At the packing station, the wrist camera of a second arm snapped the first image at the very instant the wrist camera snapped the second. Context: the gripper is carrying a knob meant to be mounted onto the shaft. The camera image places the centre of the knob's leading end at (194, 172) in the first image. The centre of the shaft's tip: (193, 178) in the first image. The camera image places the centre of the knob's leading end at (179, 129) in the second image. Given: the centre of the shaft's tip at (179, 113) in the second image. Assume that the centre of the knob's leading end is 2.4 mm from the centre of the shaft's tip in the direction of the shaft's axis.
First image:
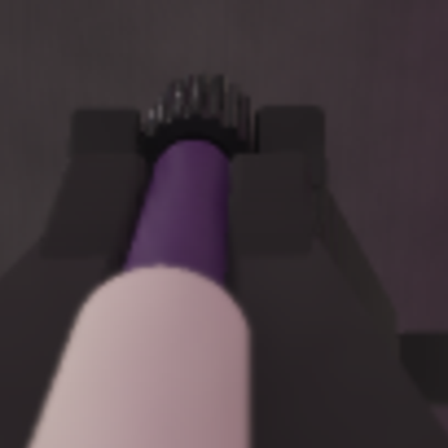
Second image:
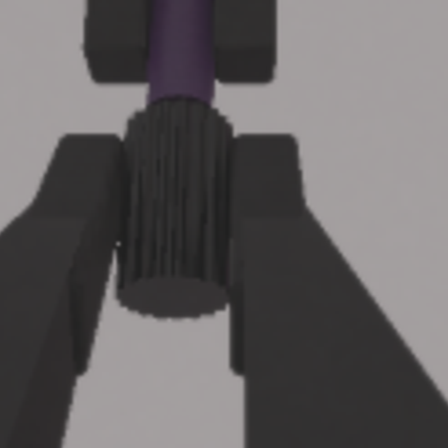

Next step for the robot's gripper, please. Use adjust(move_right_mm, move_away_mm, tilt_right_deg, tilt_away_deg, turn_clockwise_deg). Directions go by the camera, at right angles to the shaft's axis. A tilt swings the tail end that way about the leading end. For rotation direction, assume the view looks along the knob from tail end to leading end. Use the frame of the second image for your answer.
adjust(0.0, 0.0, 0, 0, 0)
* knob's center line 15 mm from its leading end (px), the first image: (200, 140)
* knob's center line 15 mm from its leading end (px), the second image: (175, 232)
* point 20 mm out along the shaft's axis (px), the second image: (175, 251)
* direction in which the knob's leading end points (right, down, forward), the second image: [0.01, -0.86, 0.50]
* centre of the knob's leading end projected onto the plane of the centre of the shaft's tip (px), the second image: (179, 113)
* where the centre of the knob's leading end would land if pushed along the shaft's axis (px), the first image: (193, 178)
